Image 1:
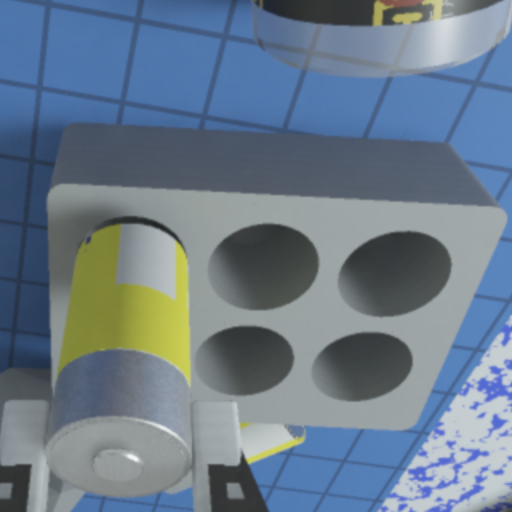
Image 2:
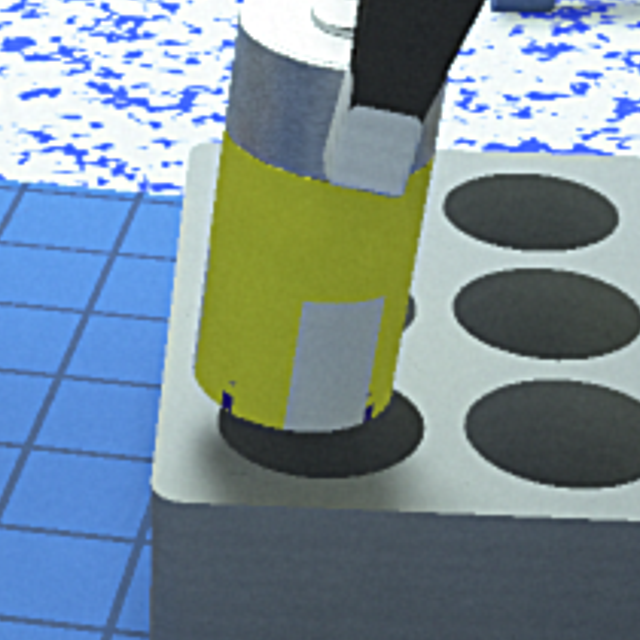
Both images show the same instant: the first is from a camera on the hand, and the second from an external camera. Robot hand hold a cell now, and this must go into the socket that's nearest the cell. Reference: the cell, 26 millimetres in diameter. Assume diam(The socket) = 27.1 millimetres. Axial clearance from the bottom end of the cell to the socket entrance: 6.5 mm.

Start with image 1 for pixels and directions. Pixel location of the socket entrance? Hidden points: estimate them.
[131, 262]

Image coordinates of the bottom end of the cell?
[131, 265]

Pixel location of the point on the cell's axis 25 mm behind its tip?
[125, 349]

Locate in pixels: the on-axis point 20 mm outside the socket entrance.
[129, 317]

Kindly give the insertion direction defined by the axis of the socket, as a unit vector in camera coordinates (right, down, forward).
[0.02, -0.57, 0.82]

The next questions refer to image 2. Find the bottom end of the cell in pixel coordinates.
[292, 378]

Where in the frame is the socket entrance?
[320, 422]

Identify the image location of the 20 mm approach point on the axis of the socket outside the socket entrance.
[327, 288]

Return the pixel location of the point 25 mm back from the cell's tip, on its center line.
[318, 208]

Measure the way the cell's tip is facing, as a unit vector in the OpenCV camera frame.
[-0.11, 0.85, 0.51]

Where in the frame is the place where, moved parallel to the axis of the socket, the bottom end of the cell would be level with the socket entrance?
[290, 421]

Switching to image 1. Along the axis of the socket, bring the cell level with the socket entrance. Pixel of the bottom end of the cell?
[132, 248]

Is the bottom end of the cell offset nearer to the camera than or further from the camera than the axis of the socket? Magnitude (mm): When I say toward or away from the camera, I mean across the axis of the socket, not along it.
4.0 mm nearer

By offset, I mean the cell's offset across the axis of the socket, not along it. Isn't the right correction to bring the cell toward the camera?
No

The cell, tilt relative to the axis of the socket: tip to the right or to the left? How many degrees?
1° right

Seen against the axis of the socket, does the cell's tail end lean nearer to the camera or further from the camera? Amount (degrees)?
5° further

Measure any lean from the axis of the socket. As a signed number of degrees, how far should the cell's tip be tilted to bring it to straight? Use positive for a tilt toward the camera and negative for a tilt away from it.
-5°
